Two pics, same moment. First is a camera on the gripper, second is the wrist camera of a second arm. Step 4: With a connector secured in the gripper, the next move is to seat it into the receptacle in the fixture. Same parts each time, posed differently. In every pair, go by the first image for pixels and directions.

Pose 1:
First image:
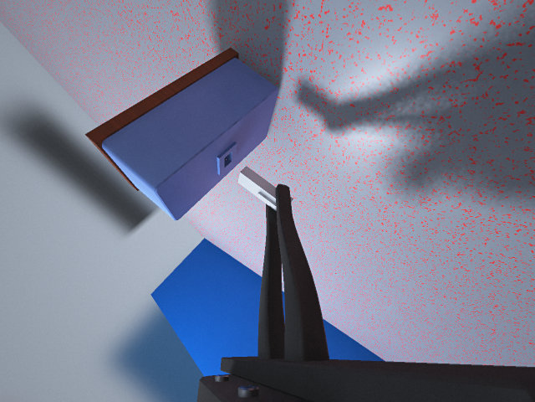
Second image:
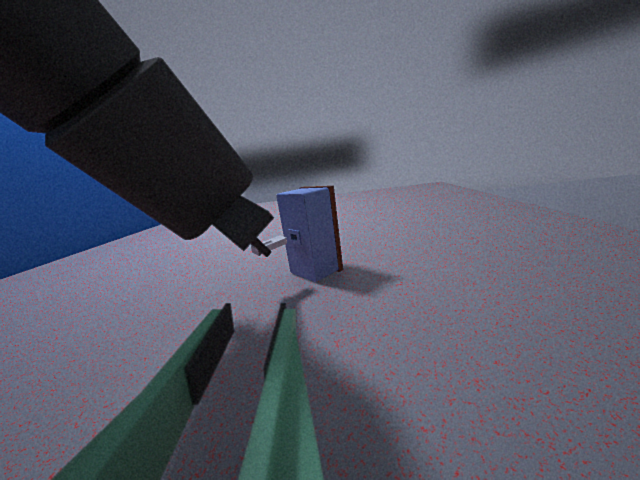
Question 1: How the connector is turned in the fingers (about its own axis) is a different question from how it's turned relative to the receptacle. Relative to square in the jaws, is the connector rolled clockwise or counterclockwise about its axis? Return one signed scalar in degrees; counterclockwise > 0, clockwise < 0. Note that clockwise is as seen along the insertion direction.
8
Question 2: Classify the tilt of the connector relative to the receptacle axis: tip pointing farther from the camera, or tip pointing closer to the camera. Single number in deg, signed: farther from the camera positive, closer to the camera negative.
0

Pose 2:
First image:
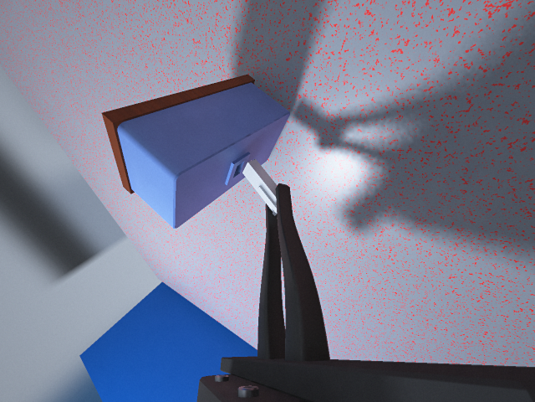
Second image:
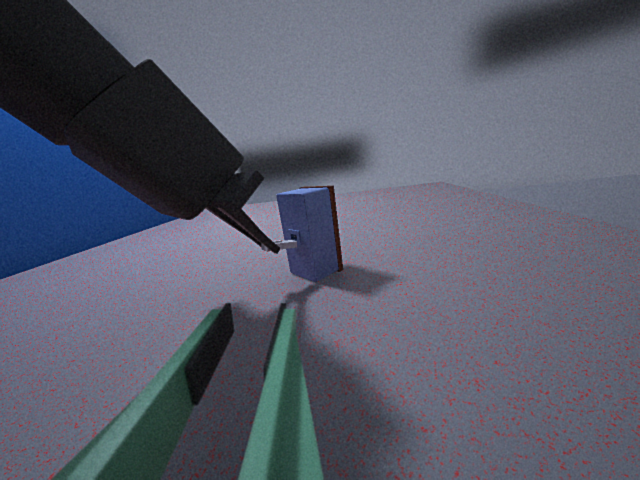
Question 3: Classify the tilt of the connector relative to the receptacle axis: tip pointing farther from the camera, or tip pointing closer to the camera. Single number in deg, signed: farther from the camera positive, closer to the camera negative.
5

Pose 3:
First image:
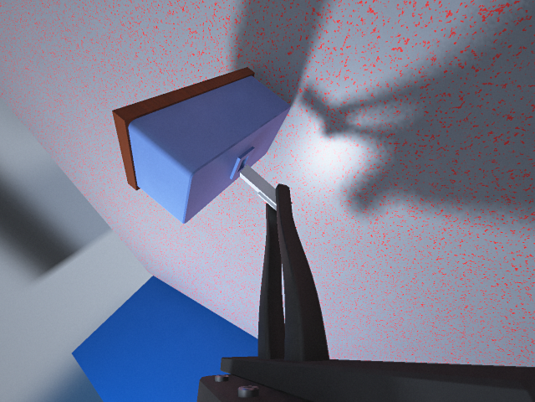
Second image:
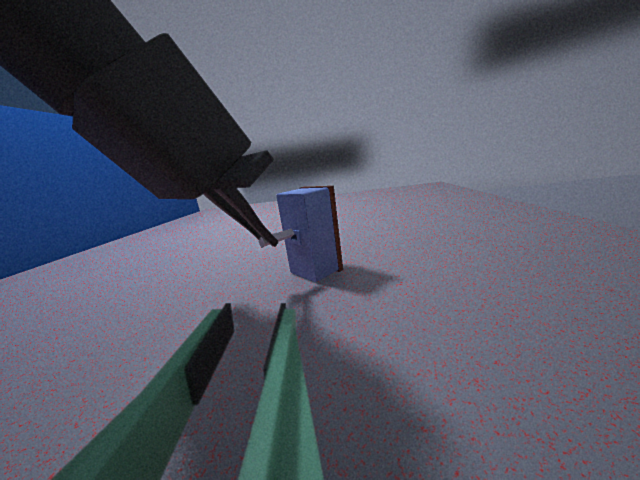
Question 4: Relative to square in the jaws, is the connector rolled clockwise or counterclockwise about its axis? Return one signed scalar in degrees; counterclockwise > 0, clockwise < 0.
31
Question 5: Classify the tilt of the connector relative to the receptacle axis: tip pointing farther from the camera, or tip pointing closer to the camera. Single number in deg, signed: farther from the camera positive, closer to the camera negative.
-3

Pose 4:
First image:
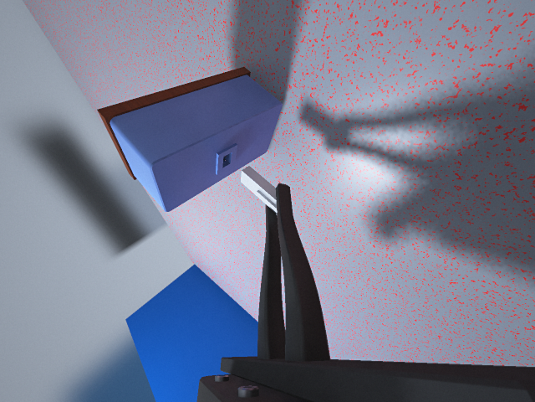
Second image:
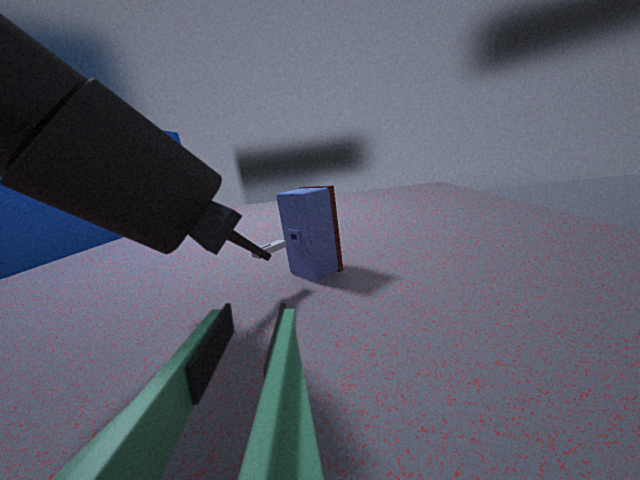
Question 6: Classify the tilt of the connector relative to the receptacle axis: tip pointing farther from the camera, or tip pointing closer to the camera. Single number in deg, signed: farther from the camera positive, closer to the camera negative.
5

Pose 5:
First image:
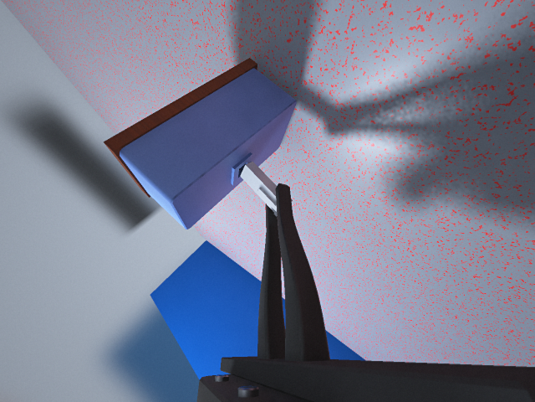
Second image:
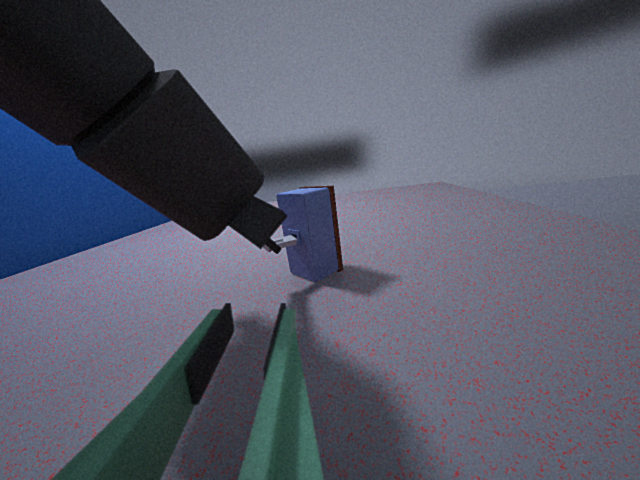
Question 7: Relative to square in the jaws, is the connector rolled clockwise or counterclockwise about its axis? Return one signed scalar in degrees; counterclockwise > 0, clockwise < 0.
-2
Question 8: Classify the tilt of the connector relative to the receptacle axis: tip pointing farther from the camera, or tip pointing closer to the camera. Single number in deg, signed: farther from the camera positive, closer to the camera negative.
3
